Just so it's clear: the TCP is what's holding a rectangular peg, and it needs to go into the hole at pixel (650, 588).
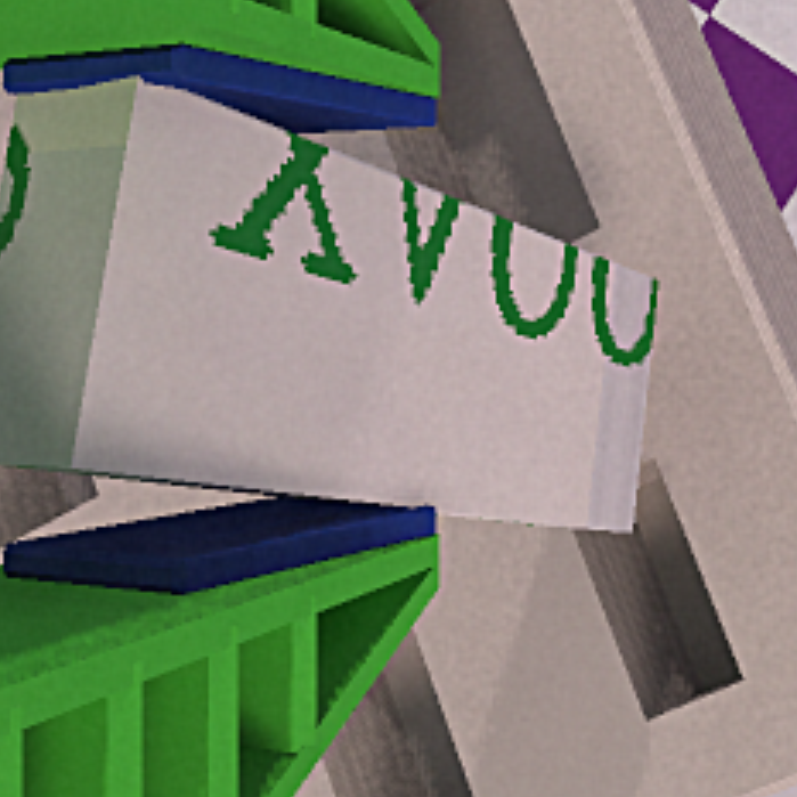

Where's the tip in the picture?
(596, 403)

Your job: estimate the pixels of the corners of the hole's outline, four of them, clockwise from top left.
(561, 501), (654, 457), (744, 680), (646, 721)

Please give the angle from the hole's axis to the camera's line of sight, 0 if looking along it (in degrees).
25

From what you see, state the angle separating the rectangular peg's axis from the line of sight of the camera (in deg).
36

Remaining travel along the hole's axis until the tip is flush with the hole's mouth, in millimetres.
10.0 mm

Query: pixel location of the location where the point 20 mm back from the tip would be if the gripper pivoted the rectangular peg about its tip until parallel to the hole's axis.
(456, 401)

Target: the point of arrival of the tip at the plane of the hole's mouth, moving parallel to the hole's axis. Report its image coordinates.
(649, 403)

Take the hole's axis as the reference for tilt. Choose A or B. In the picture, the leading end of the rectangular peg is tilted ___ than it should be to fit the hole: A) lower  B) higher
A

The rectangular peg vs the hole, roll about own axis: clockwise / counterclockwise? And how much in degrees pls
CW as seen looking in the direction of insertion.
26 degrees clockwise

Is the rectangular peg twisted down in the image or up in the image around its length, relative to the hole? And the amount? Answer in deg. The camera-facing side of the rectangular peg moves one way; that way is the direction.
26 degrees down

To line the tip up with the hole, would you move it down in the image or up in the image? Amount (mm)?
15.1 mm down

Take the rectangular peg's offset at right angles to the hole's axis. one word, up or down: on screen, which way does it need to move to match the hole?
down

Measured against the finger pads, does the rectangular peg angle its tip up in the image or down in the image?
down

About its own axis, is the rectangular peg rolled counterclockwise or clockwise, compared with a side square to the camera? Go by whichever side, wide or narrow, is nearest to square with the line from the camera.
counterclockwise

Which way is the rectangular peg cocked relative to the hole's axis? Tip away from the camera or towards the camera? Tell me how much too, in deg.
7 degrees towards

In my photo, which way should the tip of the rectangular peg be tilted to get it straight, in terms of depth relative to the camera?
Away from the camera
